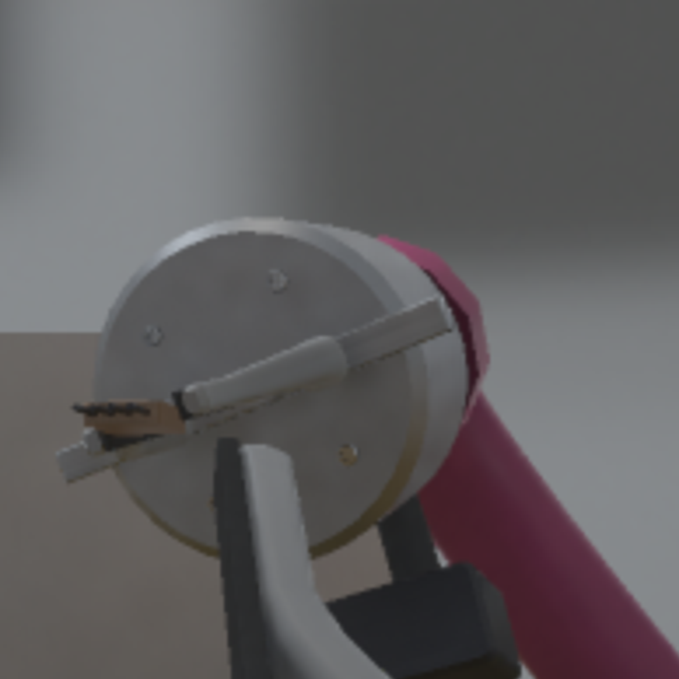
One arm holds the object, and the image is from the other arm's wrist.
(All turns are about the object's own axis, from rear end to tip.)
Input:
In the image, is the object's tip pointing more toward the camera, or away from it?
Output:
Toward

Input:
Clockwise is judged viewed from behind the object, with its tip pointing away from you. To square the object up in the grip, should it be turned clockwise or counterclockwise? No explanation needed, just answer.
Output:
Clockwise

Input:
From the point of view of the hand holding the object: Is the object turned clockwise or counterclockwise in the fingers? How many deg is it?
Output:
Counterclockwise, 19 deg

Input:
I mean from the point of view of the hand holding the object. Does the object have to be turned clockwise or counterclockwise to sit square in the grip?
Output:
Clockwise

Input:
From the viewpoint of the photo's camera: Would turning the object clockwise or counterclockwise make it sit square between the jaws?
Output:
Counterclockwise
